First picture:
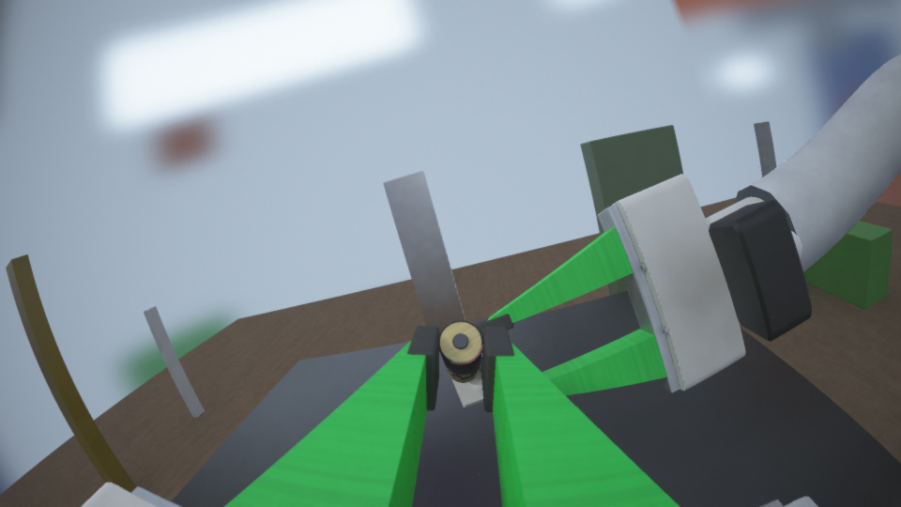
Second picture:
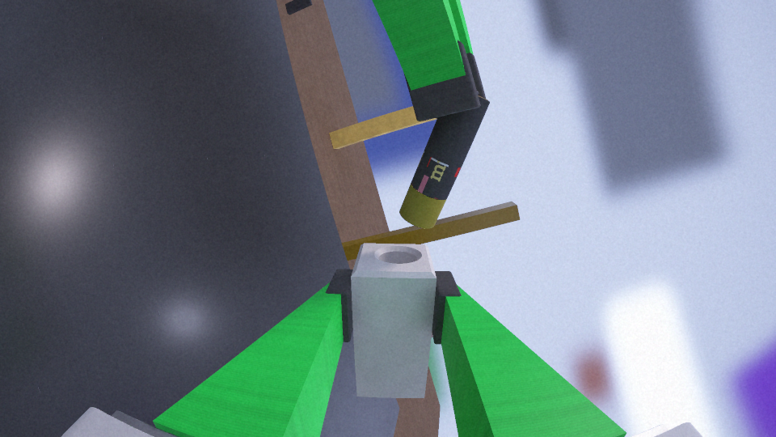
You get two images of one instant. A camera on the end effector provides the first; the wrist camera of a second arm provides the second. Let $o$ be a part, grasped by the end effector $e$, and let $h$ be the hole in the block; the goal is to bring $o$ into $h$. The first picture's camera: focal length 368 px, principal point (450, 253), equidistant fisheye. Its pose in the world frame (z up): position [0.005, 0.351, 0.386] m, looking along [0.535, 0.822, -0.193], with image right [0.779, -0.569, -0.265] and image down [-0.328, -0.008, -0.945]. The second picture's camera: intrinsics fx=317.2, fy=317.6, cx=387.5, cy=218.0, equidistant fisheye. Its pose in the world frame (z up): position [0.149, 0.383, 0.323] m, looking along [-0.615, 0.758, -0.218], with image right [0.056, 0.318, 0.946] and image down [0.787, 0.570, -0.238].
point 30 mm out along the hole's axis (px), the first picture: (473, 388)
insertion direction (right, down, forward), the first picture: [0.12, 0.08, 0.99]
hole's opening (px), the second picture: (398, 254)
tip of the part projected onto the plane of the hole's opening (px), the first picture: (465, 361)
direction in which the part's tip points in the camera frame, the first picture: [0.05, 0.45, 0.89]
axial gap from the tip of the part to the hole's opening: 13 mm
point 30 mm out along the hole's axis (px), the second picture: (399, 174)
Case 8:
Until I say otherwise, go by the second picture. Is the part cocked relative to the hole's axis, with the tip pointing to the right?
no
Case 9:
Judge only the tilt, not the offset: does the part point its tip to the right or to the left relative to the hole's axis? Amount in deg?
left, 20 degrees
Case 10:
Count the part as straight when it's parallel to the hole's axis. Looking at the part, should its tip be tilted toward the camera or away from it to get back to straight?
toward
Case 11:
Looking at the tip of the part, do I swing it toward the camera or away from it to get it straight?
Toward
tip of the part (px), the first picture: (463, 367)
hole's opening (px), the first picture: (477, 371)
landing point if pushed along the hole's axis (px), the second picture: (415, 251)
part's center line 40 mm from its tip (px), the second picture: (459, 119)
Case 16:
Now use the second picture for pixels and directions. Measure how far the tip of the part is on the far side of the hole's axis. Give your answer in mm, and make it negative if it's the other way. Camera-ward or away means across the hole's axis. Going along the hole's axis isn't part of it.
4
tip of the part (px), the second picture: (416, 218)
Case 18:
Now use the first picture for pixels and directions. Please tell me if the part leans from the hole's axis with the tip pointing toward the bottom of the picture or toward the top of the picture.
down
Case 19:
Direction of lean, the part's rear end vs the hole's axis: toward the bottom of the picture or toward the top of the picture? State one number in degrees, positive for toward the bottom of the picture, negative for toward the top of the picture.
-22
